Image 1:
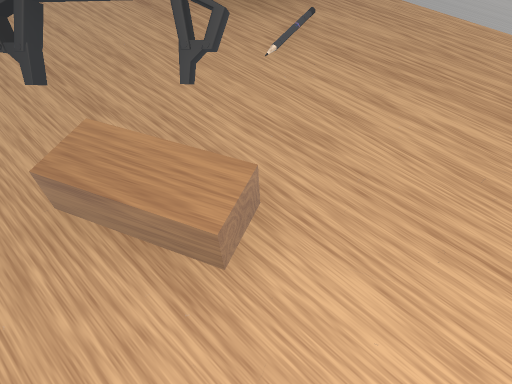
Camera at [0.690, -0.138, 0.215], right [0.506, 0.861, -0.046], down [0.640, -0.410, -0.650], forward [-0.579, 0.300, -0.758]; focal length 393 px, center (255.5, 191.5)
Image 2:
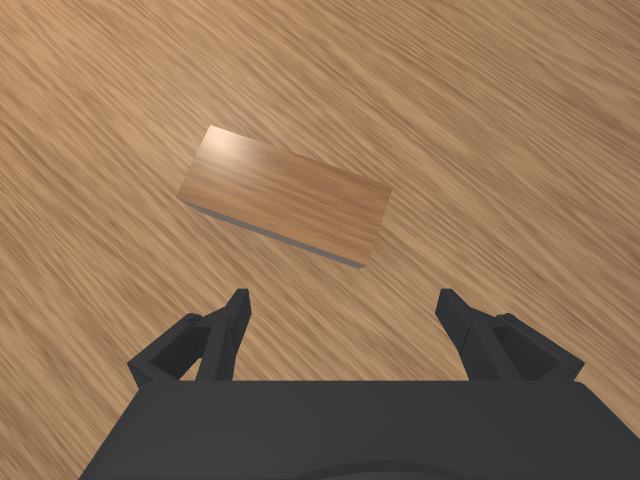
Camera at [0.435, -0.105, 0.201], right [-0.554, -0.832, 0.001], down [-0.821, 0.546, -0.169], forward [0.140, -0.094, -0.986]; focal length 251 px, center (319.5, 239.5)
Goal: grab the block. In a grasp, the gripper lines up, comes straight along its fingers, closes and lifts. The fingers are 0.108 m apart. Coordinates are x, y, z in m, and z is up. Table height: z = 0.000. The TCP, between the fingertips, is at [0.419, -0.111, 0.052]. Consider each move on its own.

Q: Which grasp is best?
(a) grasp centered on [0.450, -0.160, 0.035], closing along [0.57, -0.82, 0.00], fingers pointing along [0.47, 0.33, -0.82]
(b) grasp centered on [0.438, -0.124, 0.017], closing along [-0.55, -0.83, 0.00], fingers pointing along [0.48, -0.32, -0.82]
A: (a)
